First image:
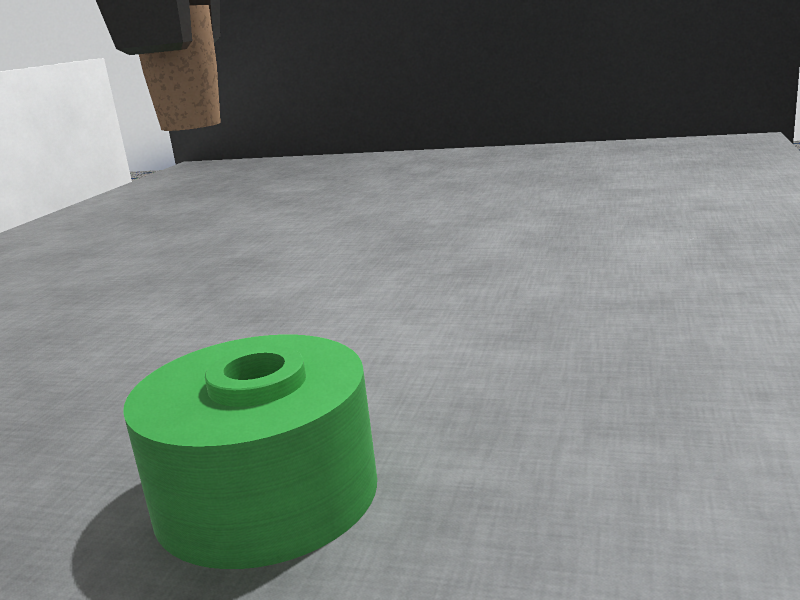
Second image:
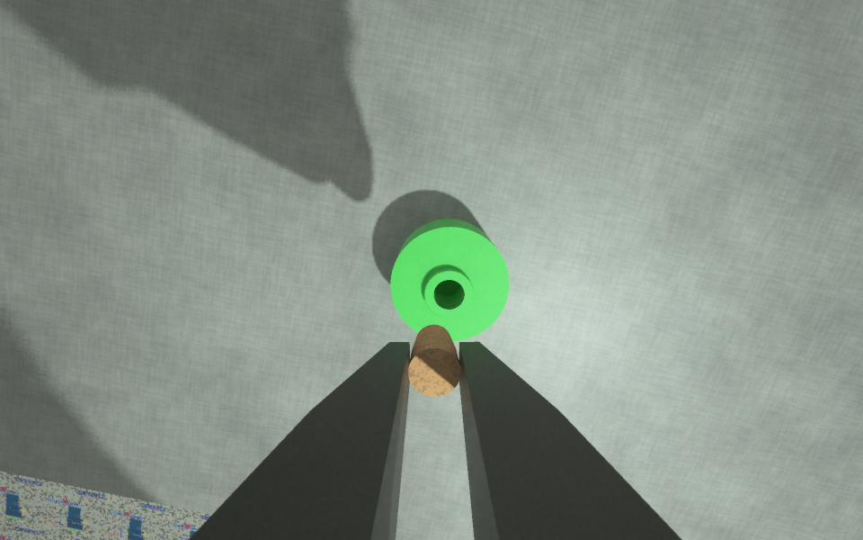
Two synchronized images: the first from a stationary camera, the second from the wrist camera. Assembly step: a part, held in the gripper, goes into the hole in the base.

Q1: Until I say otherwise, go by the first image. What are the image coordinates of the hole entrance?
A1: [254, 365]

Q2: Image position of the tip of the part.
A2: [191, 126]

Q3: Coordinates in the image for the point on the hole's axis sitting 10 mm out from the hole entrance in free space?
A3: [248, 336]

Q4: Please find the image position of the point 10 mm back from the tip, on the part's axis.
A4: [183, 87]

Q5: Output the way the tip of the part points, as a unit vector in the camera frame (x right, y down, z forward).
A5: [0.10, 0.94, 0.34]

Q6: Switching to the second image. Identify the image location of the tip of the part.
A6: [433, 341]

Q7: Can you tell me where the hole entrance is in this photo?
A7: [449, 294]

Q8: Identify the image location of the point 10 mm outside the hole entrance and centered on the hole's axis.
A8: [449, 299]

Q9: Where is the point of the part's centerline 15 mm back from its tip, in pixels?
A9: [434, 356]

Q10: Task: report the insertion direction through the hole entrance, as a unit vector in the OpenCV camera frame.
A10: [0.01, -0.24, 0.97]

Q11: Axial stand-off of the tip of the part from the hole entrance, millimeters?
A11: 75.5 mm

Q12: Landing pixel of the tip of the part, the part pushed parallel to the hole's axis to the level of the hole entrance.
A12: [433, 291]

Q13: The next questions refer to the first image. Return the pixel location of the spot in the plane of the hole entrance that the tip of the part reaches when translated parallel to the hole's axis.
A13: [240, 380]

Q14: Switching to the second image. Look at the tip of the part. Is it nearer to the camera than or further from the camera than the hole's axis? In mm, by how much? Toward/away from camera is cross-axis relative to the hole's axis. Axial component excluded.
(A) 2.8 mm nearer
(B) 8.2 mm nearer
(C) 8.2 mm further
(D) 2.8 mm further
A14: A

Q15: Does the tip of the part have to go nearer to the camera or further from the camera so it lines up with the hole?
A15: Further

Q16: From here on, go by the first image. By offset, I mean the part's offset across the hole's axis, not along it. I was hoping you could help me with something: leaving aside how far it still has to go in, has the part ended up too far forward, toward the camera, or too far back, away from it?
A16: forward

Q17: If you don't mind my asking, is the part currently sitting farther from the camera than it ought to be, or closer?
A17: closer
